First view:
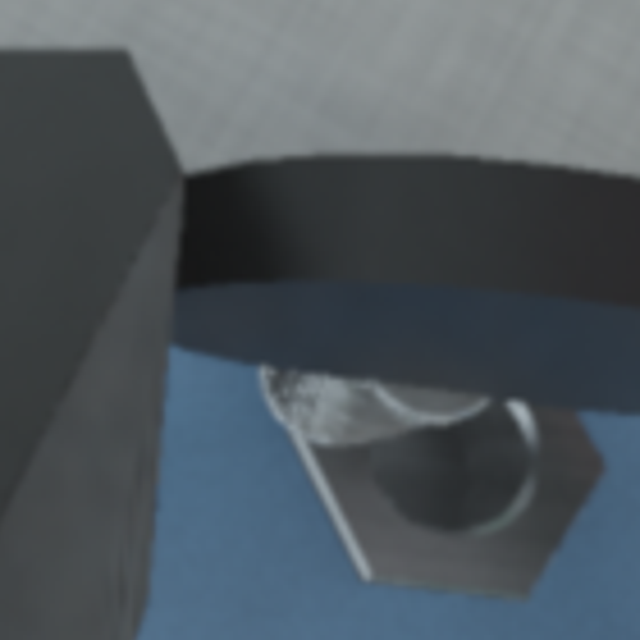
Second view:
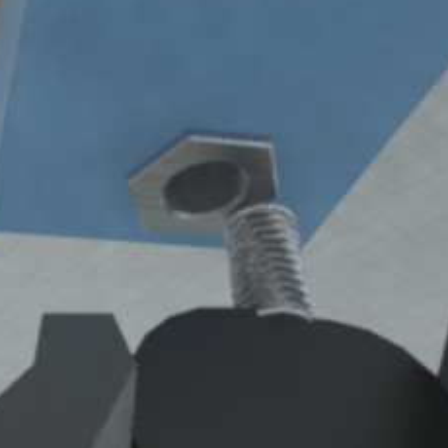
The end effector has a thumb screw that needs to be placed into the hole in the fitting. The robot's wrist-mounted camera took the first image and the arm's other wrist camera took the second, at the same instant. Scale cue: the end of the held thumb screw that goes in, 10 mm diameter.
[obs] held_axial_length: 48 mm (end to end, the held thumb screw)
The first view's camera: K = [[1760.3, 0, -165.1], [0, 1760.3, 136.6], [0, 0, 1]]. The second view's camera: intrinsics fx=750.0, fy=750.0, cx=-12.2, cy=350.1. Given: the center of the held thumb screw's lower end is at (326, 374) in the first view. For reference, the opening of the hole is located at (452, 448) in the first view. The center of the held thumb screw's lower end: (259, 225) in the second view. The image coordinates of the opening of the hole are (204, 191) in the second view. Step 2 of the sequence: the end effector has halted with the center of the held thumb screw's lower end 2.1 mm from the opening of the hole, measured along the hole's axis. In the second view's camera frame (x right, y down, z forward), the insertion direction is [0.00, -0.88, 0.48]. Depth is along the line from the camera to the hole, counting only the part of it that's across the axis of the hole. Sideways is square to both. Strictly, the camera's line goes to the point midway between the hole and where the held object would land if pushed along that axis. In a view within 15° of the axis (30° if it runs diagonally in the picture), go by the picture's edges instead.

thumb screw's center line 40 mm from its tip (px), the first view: (617, 278)
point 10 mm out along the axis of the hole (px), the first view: (504, 429)
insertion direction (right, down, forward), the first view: [0.00, 0.29, 0.96]
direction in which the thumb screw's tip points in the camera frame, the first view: [-0.08, 0.25, 0.97]
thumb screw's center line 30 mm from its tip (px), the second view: (286, 410)
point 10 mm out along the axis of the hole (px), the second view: (214, 249)
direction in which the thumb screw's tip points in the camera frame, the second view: [0.08, -0.85, 0.52]
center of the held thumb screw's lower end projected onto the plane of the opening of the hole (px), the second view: (257, 213)
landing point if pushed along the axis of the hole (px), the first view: (318, 379)
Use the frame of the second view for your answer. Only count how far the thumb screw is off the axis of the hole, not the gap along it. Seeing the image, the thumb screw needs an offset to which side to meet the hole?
The left
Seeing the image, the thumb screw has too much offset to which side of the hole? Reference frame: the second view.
The right
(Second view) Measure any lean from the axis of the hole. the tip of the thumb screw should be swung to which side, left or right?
left
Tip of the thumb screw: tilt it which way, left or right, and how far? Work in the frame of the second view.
3° to the left
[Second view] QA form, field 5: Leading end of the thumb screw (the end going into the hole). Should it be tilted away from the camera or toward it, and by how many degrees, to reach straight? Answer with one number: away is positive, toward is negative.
-4°
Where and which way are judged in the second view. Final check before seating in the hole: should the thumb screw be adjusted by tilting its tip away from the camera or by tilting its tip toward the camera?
It should be adjusted by tilting its tip 4° toward the camera.
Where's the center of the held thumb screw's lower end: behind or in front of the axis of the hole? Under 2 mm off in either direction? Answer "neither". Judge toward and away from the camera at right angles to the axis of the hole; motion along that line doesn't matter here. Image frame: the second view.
behind
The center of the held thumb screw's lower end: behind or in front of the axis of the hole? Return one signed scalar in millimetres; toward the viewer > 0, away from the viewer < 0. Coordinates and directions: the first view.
6.2
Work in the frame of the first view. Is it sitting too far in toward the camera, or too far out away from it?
Too far in toward the camera
